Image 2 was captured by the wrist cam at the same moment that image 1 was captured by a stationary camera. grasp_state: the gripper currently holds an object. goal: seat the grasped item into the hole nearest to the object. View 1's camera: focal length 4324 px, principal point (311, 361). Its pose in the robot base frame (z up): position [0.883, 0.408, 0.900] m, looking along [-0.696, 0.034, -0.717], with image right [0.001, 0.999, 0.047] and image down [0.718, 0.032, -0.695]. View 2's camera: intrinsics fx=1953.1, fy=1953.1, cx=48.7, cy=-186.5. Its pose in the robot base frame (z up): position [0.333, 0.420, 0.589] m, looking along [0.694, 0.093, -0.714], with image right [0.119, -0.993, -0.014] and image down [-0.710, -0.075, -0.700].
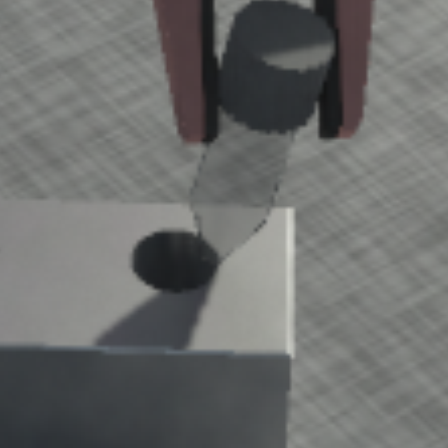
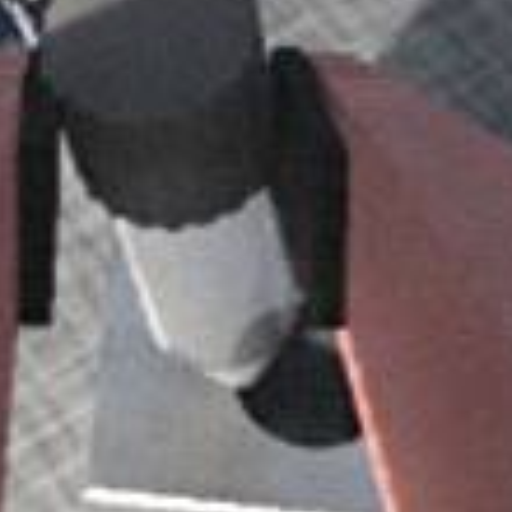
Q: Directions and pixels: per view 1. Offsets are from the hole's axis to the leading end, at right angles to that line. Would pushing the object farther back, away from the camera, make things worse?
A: Yes
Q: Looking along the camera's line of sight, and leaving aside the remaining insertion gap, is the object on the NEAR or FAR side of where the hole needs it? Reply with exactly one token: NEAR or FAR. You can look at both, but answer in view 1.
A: FAR
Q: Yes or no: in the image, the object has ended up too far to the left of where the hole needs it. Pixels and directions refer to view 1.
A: No
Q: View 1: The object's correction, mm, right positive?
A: -5.8 mm
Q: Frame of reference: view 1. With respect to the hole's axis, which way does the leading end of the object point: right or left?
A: left
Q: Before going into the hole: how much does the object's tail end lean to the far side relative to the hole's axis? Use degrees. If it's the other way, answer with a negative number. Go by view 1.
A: +0.6
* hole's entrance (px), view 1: (174, 260)
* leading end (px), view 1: (213, 257)
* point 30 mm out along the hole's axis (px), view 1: (179, 113)
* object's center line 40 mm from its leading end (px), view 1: (274, 63)
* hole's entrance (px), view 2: (311, 373)
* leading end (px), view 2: (241, 370)
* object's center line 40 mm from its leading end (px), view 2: (161, 83)
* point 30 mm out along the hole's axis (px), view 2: (345, 169)
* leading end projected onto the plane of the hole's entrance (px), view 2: (241, 373)
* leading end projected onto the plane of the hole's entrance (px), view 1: (213, 259)
